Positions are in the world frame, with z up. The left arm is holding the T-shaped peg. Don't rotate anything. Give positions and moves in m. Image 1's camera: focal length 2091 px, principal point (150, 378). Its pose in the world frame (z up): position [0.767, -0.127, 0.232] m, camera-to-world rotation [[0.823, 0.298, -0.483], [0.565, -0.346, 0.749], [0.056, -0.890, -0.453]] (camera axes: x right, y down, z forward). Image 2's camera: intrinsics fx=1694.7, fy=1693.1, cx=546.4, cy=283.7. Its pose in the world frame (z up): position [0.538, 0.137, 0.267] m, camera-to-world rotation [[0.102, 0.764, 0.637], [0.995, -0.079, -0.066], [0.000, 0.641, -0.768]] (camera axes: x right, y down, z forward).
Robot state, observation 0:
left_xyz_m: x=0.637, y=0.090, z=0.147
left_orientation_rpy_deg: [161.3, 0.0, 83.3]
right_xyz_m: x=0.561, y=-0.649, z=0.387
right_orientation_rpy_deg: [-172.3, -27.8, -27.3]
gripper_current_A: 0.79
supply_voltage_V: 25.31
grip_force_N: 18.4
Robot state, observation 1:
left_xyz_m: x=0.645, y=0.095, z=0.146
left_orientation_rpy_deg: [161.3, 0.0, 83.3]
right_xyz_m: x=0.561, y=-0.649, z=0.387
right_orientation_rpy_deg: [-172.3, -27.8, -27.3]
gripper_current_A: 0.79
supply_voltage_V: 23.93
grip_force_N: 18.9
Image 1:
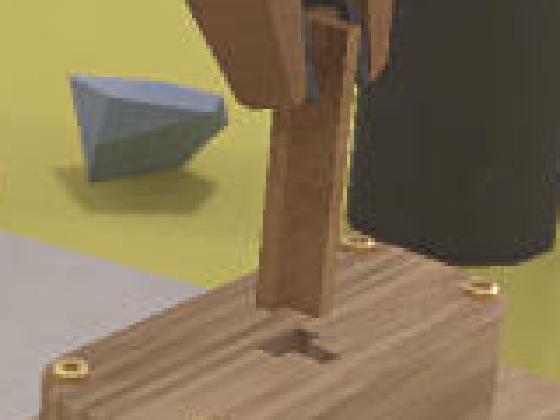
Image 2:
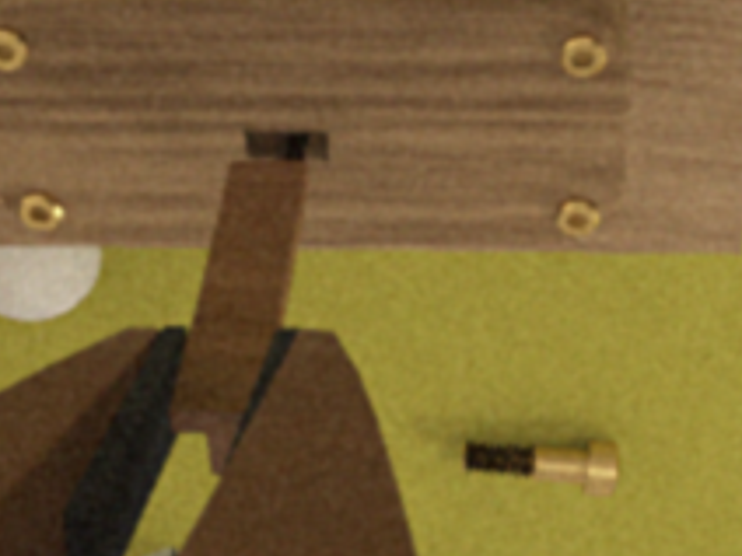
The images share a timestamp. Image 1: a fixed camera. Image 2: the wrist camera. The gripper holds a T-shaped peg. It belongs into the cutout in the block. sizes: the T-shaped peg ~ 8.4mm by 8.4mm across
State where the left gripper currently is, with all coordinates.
x=0.645, y=0.095, z=0.146

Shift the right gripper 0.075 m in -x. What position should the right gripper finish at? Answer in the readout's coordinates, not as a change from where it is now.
x=0.486, y=-0.649, z=0.387

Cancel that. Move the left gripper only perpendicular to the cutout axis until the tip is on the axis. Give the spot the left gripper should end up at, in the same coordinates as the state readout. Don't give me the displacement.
x=0.646, y=0.096, z=0.146
